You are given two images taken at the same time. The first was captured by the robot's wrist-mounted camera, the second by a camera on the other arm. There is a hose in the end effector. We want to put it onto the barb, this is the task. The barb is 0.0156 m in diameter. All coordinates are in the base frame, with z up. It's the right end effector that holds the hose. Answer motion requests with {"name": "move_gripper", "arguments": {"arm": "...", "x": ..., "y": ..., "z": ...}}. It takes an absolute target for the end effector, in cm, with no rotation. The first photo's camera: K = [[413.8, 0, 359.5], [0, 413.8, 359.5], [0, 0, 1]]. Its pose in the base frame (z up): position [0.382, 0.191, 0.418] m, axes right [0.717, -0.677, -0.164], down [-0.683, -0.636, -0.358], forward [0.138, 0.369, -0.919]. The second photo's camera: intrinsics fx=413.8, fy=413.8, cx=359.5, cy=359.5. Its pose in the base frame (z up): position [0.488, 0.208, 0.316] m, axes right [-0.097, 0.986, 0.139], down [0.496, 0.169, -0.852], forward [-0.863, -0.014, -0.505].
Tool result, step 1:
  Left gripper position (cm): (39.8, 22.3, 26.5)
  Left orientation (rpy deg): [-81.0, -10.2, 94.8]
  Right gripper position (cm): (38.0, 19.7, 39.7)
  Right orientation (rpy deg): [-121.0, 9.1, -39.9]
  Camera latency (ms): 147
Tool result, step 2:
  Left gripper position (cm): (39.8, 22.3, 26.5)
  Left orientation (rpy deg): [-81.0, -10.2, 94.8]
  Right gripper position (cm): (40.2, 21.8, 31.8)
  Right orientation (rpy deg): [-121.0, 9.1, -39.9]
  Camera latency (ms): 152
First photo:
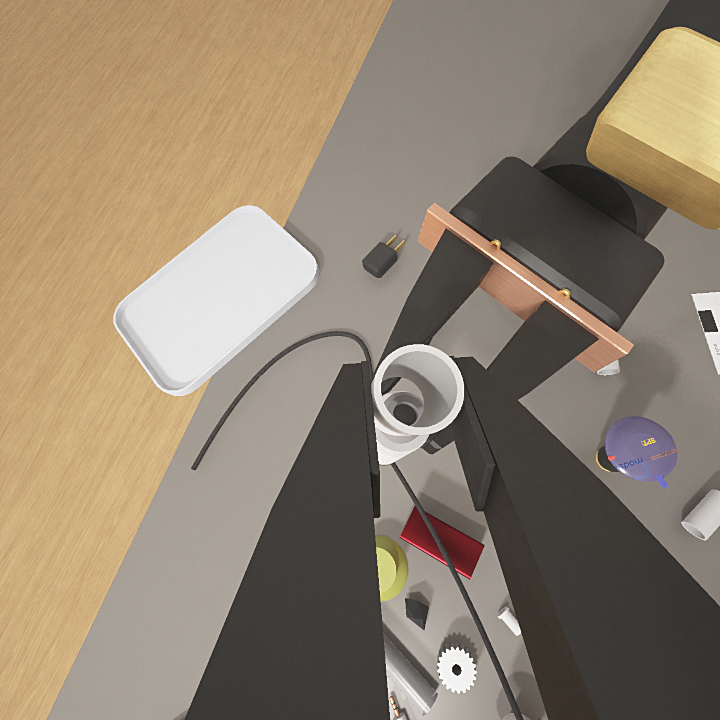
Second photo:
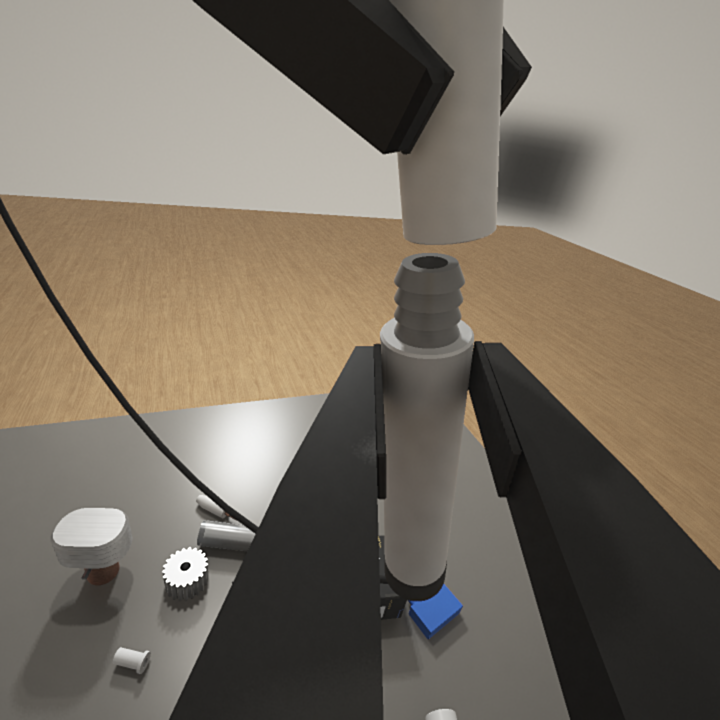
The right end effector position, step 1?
(38.0, 19.7, 39.7)
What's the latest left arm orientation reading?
[-81.0, -10.2, 94.8]
